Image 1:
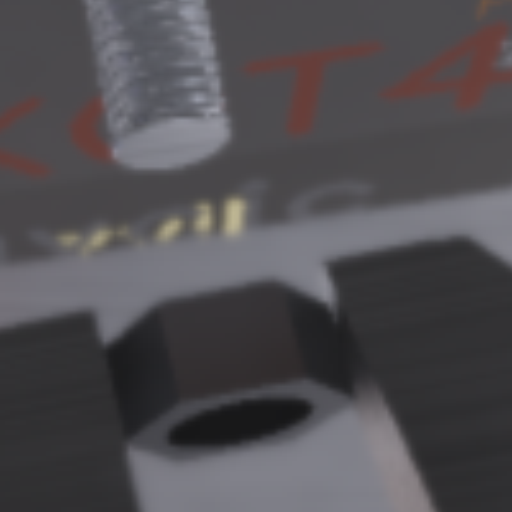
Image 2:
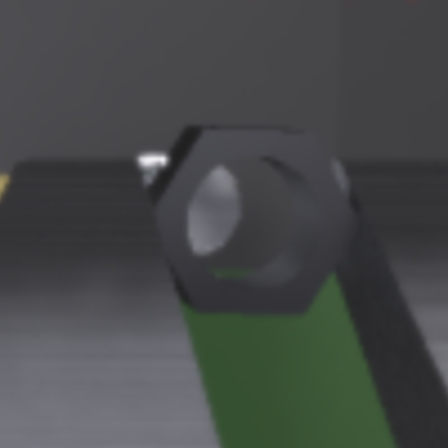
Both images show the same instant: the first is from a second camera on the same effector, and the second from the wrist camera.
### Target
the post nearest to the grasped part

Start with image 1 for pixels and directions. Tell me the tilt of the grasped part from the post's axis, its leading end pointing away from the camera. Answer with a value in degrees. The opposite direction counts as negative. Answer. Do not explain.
+1.9
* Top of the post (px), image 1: (171, 146)
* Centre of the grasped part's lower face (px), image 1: (214, 323)
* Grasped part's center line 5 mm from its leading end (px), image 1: (238, 421)
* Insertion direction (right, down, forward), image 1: [-0.09, -0.92, 0.37]
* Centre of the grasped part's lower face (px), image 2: (231, 214)
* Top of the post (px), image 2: (195, 207)
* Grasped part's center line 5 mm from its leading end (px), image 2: (254, 222)
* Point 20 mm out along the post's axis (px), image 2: (302, 227)
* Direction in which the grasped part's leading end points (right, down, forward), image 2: [0.00, -0.04, 1.00]
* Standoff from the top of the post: 9.4 mm
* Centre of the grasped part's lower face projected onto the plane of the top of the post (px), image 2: (187, 205)
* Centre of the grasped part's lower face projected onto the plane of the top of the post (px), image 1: (180, 145)
